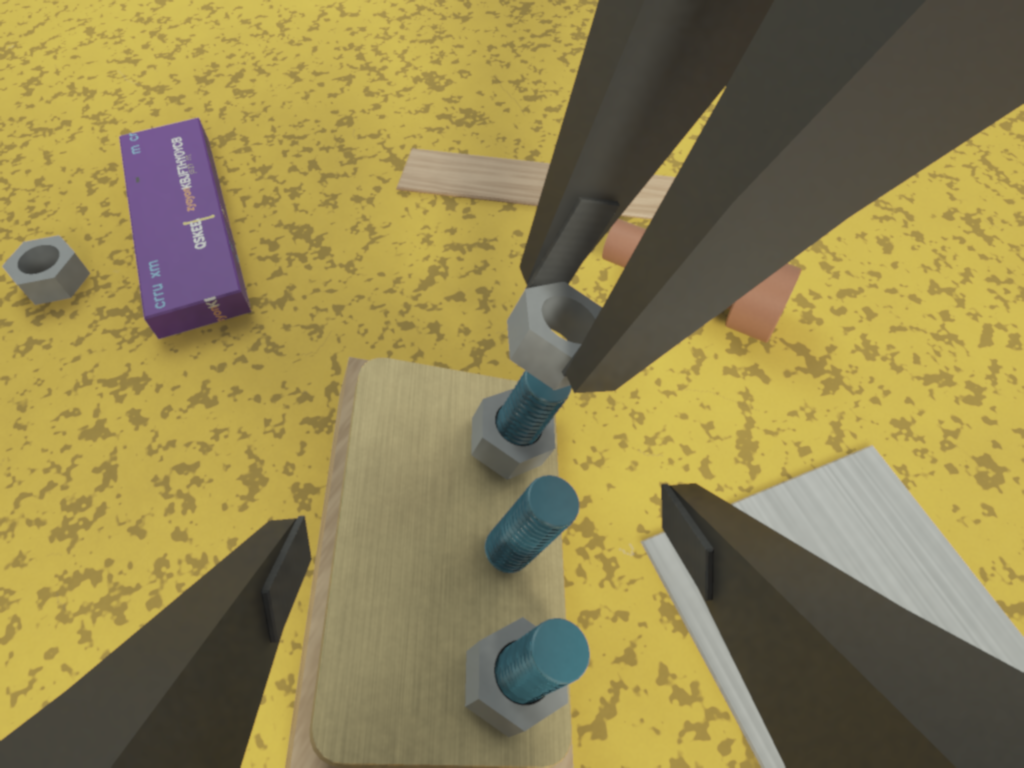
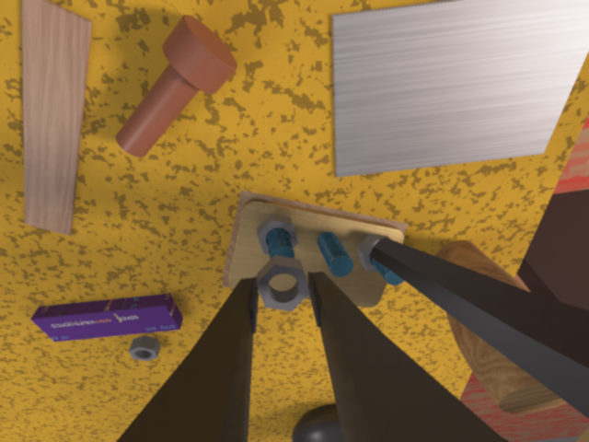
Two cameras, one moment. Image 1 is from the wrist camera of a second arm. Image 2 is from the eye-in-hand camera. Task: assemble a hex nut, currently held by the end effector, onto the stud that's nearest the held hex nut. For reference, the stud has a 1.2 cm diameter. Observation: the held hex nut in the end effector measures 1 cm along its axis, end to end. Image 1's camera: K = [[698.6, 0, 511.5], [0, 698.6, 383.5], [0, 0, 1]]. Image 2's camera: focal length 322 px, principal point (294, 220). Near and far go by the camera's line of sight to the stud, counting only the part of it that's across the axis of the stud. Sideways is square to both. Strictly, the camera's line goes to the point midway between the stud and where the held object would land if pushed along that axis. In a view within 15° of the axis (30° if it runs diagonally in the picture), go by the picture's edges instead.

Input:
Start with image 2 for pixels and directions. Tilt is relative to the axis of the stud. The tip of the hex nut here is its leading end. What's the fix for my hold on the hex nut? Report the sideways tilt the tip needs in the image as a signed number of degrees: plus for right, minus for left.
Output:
-3.1°
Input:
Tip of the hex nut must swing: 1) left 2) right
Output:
1
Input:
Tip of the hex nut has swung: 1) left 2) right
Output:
2
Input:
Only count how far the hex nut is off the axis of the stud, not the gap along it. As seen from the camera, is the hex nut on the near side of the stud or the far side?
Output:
far
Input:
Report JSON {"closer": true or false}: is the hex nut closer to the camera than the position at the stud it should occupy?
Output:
{"closer": false}
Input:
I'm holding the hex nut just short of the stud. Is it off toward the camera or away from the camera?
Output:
It's off away from the camera.
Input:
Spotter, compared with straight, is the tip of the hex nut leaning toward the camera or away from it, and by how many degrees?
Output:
Away from the camera, 6.0°
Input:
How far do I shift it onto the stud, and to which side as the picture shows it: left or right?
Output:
1.9 mm to the right
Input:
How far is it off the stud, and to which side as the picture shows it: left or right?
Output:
1.9 mm to the left
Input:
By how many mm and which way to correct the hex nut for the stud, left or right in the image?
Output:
1.9 mm right
